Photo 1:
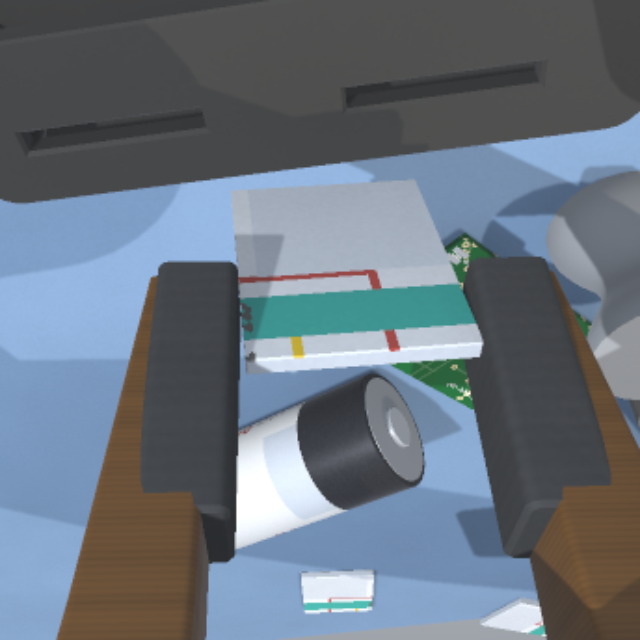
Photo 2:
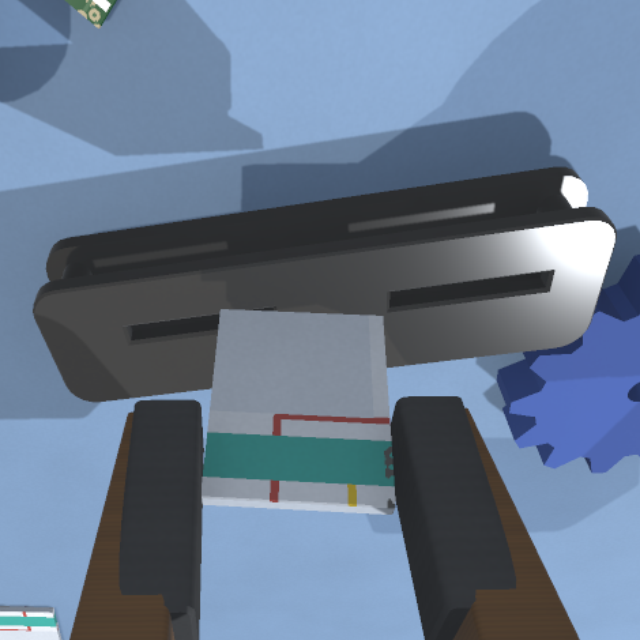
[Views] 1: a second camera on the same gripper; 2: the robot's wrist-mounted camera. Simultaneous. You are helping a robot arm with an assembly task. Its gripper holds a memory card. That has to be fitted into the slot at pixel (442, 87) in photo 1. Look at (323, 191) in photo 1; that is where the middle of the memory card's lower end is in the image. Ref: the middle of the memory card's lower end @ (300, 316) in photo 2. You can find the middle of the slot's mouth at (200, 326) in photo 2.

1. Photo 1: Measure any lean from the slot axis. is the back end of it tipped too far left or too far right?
right

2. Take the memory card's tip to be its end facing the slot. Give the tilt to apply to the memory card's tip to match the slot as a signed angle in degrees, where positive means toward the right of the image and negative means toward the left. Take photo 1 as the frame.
+6°

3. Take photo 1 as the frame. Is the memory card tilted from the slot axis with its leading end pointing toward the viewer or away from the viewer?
Away

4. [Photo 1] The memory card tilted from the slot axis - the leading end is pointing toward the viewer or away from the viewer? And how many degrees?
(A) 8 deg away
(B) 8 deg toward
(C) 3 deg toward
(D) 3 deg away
A

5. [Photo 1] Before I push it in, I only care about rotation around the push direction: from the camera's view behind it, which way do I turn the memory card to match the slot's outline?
Counterclockwise

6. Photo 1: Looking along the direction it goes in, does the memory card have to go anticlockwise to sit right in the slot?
Yes

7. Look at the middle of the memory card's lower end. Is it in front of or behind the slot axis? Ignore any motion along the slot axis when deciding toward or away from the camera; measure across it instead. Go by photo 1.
Behind
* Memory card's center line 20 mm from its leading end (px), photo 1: (347, 285)
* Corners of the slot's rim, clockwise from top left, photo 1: (345, 90), (543, 63), (540, 84), (347, 110)
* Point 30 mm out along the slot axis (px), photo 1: (484, 251)
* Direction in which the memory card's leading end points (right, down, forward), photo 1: [-0.09, -0.66, 0.75]
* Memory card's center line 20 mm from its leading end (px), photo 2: (298, 426)
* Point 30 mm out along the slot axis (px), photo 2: (195, 461)
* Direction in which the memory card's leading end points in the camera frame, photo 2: [0.06, -0.85, 0.53]
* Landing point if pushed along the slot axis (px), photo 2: (296, 279)
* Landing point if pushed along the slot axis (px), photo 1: (319, 145)
